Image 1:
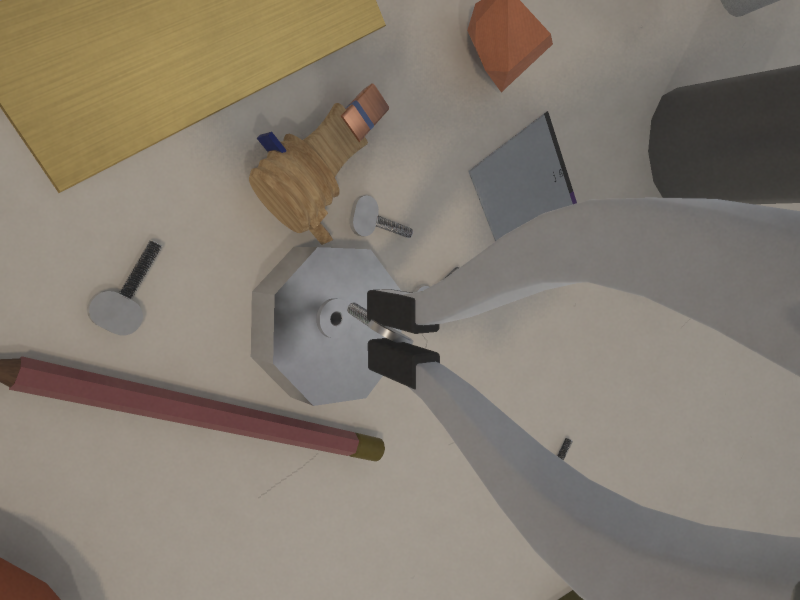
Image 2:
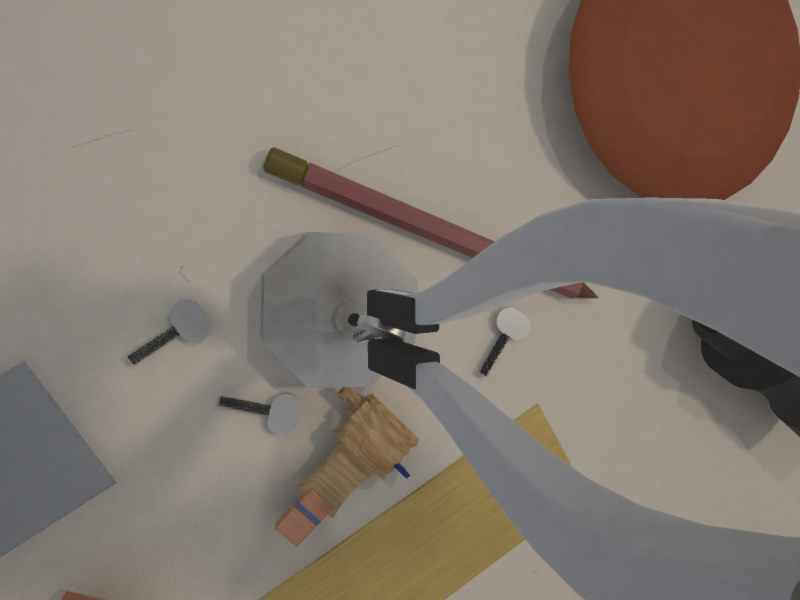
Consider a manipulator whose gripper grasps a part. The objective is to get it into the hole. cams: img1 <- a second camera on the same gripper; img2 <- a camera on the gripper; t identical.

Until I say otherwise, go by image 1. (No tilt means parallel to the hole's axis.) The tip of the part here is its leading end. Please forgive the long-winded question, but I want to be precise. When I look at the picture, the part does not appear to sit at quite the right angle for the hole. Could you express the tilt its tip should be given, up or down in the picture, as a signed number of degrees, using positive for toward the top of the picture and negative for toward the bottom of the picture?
-14°
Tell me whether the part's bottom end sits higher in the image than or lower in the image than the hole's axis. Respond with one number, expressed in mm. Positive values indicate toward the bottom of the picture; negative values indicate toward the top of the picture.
-4.0
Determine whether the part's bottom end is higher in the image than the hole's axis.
yes
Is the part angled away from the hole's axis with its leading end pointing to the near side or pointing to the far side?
far side
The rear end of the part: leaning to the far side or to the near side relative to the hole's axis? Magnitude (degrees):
3 degrees to the near side
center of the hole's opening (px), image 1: [336, 318]
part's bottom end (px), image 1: [352, 308]
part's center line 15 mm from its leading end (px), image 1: [377, 324]
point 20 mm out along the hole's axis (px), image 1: [375, 325]
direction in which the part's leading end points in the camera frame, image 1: [-0.55, -0.31, 0.78]
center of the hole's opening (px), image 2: [354, 320]
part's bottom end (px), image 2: [358, 336]
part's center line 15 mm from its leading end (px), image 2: [374, 331]
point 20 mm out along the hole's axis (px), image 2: [368, 329]
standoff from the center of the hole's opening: 8.0 mm
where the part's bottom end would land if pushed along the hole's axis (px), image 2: [353, 332]
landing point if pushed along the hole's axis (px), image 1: [337, 306]
